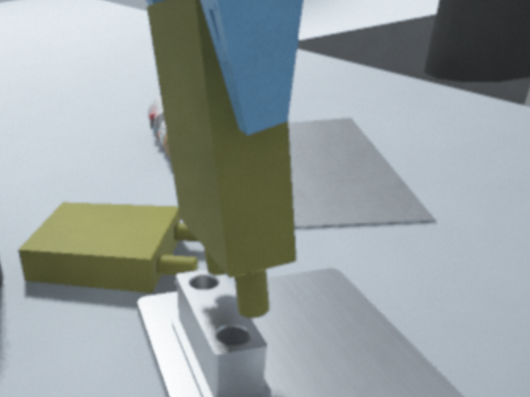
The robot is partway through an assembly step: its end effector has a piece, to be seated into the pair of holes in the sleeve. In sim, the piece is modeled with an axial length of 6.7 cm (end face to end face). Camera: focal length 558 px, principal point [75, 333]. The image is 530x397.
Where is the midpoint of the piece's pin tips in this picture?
[235, 289]

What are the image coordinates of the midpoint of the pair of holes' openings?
[217, 306]

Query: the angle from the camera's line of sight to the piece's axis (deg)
64°

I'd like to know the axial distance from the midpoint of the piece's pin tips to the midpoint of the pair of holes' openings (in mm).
8 mm

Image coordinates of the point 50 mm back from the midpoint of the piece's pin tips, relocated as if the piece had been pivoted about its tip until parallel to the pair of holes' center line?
[245, 79]

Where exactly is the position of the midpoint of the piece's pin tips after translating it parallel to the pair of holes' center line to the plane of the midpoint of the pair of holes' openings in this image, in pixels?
[234, 315]

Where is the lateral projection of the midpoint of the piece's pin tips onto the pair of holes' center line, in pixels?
[218, 281]

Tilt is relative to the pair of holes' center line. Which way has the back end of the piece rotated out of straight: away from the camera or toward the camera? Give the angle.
Away from the camera, 6°

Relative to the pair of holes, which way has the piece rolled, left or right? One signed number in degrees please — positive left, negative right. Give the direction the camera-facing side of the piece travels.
0

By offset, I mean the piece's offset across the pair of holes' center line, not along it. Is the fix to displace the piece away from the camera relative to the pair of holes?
Yes

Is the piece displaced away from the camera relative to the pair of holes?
No

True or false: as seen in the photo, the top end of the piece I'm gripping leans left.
True

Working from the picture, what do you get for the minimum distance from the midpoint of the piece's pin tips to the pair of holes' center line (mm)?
6 mm

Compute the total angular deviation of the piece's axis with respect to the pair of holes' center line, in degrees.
10°
